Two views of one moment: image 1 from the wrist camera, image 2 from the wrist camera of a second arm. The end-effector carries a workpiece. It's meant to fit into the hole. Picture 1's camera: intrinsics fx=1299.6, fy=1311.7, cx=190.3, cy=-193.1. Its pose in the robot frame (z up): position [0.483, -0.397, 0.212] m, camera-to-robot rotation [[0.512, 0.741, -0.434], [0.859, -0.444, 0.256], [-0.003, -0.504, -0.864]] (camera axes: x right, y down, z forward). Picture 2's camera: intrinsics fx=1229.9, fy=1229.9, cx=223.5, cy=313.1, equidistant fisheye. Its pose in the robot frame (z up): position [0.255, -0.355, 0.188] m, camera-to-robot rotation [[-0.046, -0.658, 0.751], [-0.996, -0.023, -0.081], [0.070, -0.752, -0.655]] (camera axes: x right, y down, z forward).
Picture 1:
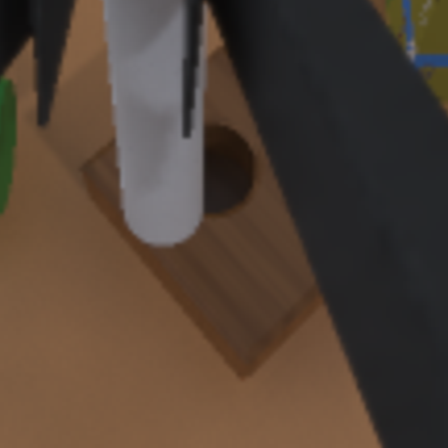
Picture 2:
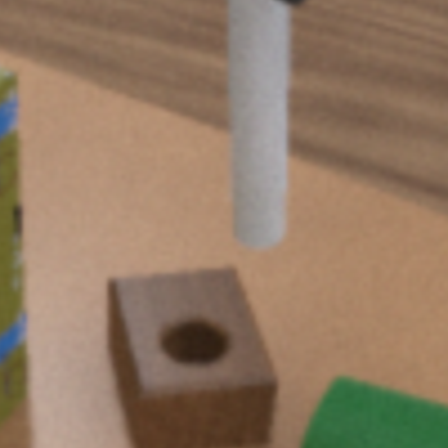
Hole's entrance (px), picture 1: (211, 166)
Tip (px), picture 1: (163, 206)
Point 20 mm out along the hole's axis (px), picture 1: (213, 125)
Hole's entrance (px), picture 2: (194, 340)
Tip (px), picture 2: (258, 229)
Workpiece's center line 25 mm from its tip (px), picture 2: (258, 135)
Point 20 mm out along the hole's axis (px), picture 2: (200, 263)
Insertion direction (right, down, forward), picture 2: [-0.07, 0.75, 0.66]
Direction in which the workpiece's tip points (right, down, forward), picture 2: [0.02, 0.63, 0.77]
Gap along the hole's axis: 23.7 mm
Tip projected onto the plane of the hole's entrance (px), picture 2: (248, 320)
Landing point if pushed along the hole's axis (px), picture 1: (166, 246)
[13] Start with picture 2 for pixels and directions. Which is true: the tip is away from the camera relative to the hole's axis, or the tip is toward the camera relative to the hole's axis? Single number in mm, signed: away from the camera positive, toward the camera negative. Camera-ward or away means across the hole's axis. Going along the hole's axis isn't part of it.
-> 7.7
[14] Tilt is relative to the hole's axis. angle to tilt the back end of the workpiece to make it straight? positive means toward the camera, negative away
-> -10°
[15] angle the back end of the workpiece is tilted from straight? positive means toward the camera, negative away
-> +10°
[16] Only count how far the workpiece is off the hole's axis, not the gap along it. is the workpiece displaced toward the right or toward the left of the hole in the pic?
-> toward the right
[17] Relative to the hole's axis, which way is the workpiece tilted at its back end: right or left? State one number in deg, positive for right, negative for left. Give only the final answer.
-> -5
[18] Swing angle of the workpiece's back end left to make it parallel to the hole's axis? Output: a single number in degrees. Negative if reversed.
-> -5
